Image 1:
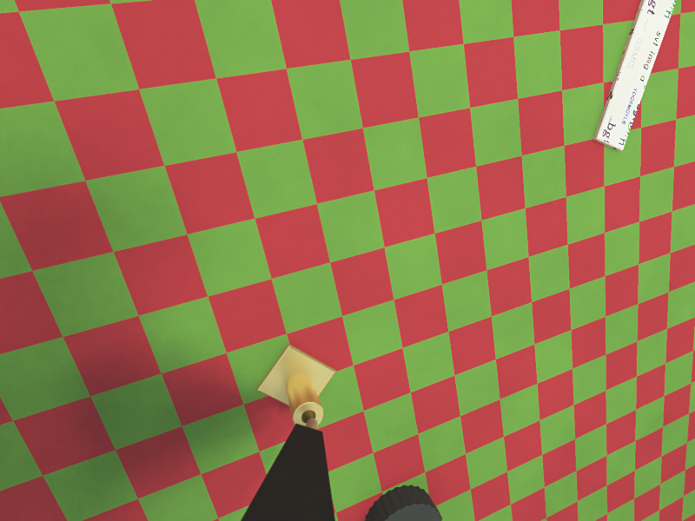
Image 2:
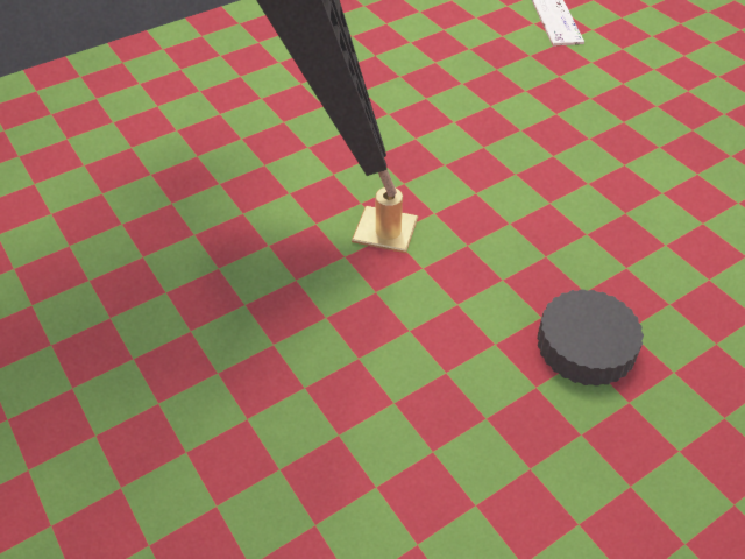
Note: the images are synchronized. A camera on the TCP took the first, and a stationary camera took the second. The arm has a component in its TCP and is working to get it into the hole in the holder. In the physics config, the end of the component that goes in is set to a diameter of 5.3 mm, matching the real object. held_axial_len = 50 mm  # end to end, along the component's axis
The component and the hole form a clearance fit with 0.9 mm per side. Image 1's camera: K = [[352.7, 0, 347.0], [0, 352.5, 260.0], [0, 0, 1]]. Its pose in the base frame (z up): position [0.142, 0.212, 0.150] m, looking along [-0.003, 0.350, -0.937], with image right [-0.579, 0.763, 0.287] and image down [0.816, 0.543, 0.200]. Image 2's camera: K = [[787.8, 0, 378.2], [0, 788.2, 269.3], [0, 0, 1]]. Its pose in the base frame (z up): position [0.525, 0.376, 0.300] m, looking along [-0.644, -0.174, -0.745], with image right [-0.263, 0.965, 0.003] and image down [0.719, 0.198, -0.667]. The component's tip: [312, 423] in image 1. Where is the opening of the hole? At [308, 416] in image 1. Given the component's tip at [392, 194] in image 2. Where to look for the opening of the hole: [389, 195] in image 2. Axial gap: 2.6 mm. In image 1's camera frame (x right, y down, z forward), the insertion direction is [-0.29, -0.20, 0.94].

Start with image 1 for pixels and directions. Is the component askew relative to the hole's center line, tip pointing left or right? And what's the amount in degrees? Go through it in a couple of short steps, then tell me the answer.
Tip at [312, 423]
10 mm back along its center line: [309, 433]
If it were straight, that would be at [316, 437]
The difference has a component of 5.2 px left
At about 2.32 px/mm, that's 5.2 / 2.32 = 2.2 mm
Its tail end leans asin(2.2 / 10) = 13° that way, so its tip points right
Final answer: right, 13 degrees

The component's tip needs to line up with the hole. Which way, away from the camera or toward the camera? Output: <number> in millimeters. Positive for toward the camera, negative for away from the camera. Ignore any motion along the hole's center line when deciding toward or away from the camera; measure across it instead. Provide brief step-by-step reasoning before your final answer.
Image 1: tip at [312, 423], hole at [308, 416]
Image 2: tip at [392, 194], hole at [389, 195]
Let g be the gap along the axis, d the offset away from image 1's camera, and s the offset to the right in image 1
s ≈ 0.7 mm
In image 1 it looks 3.4 mm out along the axis: 0.6 g + 0.8 d = 3.4
In image 2 it looks 0.9 mm out along the axis: 0.73 g - 0.55 d + 0.4 s = 0.9
Solving: g = 2.6 mm, d = 2.3 mm
Final answer: 2.3
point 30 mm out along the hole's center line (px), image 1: [322, 463]
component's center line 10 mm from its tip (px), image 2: [386, 180]
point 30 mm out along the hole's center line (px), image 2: [389, 153]
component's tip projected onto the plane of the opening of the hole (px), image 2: [392, 197]
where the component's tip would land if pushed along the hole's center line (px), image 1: [311, 420]
